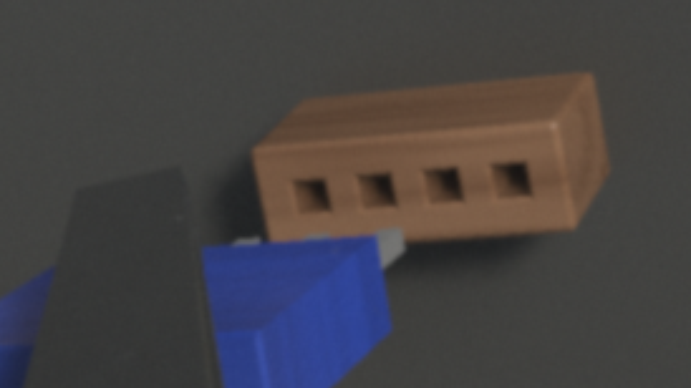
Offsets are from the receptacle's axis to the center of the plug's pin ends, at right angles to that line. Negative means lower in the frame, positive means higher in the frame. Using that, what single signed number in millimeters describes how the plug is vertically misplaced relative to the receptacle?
+1.1 mm
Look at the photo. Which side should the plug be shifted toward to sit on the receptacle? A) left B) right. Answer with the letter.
B
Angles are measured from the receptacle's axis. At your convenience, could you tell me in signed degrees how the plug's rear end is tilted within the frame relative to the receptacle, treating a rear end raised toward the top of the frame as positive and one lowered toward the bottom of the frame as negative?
+6°
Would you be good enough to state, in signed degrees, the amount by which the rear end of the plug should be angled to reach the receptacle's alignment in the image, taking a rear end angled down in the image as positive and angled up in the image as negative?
+6°
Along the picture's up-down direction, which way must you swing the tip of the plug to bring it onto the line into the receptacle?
Upward
